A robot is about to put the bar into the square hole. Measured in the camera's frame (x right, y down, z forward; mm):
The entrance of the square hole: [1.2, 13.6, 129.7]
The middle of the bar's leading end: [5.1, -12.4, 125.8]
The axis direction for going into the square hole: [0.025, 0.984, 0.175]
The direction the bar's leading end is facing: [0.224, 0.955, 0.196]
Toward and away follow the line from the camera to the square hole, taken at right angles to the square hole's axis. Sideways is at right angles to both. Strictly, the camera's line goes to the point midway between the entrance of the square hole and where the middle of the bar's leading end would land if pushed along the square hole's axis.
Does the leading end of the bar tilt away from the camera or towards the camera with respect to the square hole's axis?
away
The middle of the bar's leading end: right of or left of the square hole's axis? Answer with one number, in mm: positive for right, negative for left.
4.6
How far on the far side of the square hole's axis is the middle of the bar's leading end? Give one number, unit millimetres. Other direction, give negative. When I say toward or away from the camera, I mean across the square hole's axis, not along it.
0.8
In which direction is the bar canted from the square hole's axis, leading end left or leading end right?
right
